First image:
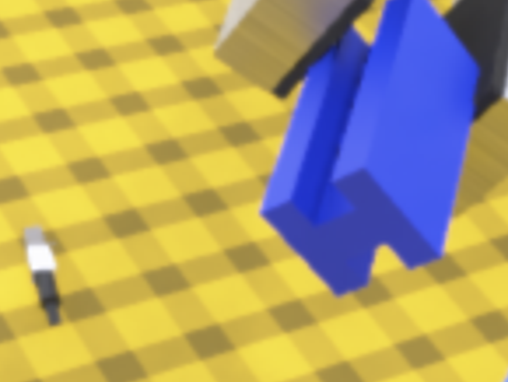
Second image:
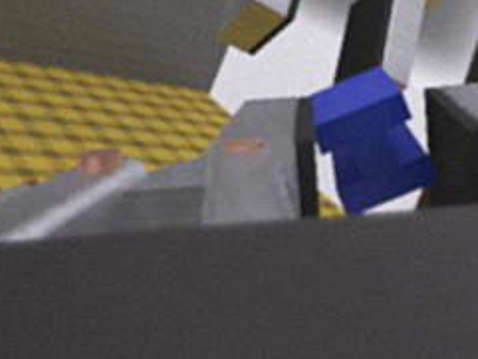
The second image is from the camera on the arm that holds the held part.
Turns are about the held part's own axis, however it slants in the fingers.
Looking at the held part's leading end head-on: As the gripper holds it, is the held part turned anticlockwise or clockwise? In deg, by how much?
Clockwise, 18°
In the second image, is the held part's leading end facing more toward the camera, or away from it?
Away
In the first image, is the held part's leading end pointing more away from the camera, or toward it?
Toward
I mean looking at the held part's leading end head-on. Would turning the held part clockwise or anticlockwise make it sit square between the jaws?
Anticlockwise
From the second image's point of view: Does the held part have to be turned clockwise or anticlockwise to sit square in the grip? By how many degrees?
Clockwise, 18°
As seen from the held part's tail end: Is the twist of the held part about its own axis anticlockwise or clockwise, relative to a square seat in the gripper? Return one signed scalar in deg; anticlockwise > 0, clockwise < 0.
18
